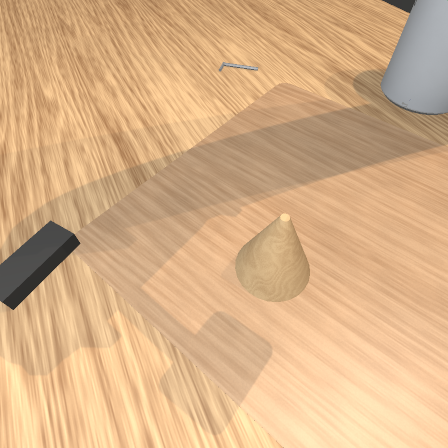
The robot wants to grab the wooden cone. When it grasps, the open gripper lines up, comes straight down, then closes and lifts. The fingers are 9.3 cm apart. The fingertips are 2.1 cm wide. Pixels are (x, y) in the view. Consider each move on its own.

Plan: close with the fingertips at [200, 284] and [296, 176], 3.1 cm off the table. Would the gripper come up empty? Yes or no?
Yes

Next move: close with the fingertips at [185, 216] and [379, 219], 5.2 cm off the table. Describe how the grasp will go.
The fingers miss it, and close on air.

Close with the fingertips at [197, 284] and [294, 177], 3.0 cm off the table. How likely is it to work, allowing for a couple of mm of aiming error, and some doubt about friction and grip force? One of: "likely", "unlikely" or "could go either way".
unlikely

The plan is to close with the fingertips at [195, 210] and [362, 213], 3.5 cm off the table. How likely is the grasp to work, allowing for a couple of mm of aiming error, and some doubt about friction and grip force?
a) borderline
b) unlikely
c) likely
b

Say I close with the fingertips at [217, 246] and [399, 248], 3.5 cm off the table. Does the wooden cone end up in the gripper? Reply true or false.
true

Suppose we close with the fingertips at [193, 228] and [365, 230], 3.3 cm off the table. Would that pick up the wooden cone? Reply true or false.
true

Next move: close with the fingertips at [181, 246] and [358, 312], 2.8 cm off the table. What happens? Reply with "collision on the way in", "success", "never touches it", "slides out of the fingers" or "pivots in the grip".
never touches it

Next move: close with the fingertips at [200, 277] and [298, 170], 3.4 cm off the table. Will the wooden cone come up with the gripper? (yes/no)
no
